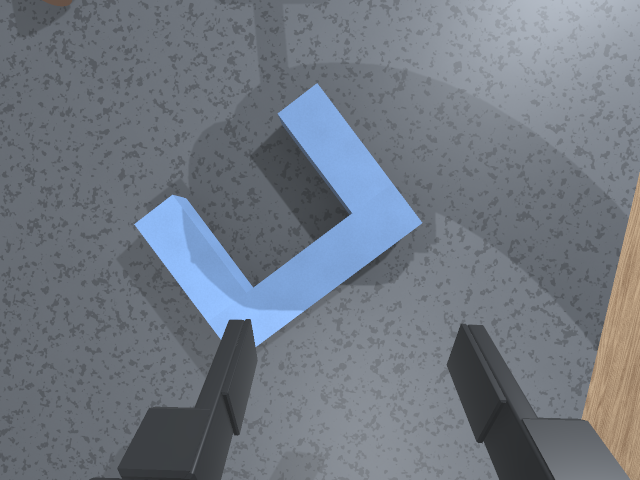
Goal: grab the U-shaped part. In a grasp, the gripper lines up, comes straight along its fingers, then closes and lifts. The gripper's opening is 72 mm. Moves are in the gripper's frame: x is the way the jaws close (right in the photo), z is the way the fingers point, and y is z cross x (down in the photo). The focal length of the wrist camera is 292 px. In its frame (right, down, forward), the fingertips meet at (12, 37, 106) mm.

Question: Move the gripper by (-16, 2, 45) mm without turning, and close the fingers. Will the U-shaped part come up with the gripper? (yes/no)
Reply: no

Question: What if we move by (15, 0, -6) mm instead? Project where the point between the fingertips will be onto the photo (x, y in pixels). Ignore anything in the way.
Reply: (397, 356)

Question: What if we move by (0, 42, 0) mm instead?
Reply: (347, 406)

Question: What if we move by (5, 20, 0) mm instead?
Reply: (363, 377)

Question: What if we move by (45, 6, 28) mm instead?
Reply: (447, 303)
